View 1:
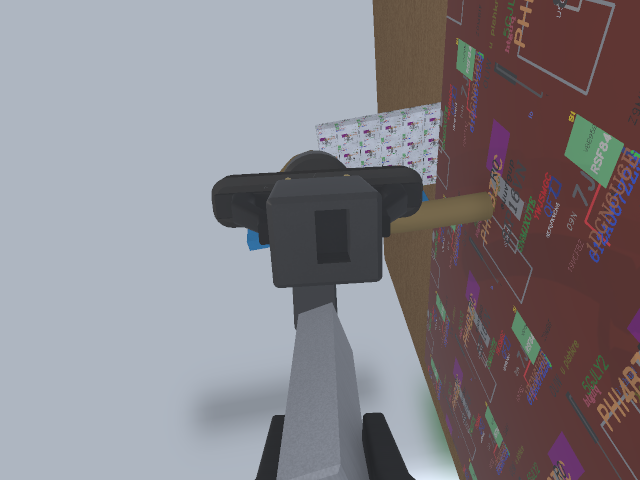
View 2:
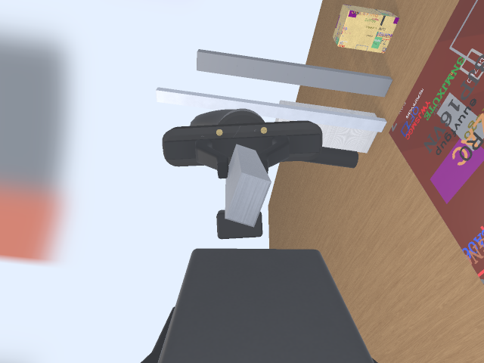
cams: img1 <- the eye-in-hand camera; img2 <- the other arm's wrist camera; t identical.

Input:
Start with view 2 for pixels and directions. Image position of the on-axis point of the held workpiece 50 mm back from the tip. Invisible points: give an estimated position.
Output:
x=241, y=169
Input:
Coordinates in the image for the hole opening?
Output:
x=262, y=295
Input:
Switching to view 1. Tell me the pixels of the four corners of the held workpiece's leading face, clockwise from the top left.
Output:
x=302, y=314, x=330, y=304, x=349, y=348, x=321, y=357
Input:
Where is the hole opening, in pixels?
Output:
x=333, y=236
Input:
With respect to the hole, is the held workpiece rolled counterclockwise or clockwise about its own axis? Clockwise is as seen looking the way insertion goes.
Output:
counterclockwise
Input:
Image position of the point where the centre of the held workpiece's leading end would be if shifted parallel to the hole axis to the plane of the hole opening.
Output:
x=323, y=307
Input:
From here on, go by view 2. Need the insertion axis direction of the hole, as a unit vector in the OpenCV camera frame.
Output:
[0.00, 0.30, -0.95]
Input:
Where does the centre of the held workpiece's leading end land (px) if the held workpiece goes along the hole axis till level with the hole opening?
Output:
x=249, y=222
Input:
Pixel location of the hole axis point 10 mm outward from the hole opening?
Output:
x=260, y=278
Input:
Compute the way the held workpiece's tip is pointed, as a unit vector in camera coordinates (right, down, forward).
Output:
[0.05, 0.29, -0.96]
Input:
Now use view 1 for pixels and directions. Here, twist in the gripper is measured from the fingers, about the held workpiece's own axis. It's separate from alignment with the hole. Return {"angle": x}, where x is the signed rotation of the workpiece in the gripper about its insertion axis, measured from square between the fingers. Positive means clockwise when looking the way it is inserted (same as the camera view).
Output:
{"angle": -22}
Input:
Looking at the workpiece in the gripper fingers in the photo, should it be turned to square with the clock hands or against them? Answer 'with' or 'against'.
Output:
with
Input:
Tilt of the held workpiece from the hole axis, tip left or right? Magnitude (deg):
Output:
right, 3 deg
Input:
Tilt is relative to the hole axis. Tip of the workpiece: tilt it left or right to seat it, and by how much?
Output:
Left by 3°
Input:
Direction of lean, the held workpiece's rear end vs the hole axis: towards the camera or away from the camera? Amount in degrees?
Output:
towards, 1 deg
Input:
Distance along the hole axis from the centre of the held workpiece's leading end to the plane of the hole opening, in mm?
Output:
19.1 mm
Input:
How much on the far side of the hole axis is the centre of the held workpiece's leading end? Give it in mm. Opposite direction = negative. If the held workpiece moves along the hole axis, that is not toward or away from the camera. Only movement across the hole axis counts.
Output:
28.7
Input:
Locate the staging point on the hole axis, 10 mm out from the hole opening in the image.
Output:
x=335, y=244
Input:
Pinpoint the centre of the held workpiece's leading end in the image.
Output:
x=325, y=331
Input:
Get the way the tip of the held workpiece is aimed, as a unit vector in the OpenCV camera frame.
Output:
[0.01, -0.27, 0.96]
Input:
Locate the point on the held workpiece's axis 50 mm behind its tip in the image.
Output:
x=327, y=440
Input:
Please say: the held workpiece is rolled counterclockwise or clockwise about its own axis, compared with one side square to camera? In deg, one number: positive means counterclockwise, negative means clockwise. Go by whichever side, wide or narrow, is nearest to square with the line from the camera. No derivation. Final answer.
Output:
21
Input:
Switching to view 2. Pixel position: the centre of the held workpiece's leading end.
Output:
x=248, y=201
